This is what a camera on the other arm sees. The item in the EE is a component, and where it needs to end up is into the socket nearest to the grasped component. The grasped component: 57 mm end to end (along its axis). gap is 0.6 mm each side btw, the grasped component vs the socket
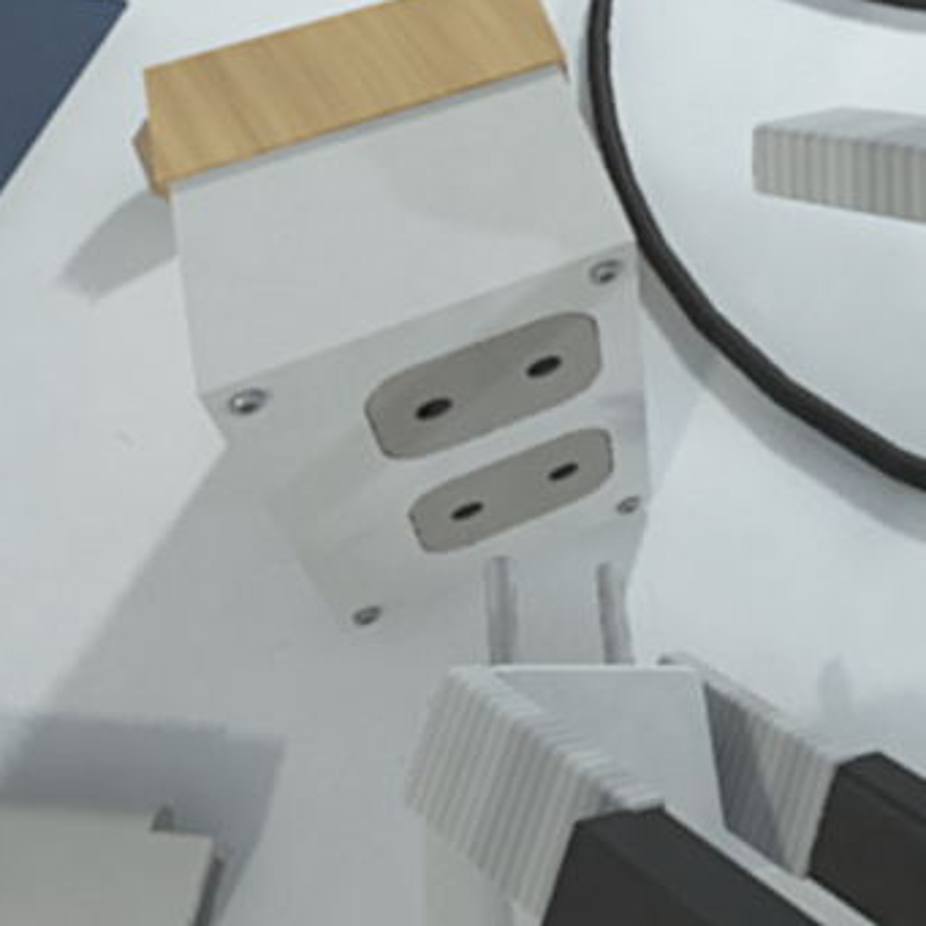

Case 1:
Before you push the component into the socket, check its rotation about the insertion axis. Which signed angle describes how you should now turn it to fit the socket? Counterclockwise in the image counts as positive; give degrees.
+31°
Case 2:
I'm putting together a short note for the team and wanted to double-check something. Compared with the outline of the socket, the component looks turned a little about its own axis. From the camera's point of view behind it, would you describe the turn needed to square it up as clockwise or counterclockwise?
Counterclockwise
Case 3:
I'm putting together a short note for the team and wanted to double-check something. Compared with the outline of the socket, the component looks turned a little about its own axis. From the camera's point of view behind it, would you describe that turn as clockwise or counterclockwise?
Clockwise
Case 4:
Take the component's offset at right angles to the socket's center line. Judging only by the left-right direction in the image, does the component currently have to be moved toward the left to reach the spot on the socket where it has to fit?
Yes
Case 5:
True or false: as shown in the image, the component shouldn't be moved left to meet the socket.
False
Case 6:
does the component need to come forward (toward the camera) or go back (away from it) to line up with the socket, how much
forward, 6.0 mm
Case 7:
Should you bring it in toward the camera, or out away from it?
In toward the camera
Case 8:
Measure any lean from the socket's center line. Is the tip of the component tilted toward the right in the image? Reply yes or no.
yes
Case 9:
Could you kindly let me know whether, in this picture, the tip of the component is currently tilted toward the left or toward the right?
The tip is tilted toward the right.
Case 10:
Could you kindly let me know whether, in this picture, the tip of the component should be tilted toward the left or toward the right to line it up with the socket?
The tip should be tilted toward the left.
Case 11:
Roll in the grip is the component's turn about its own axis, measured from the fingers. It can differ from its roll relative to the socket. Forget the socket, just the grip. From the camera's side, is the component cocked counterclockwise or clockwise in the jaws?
counterclockwise
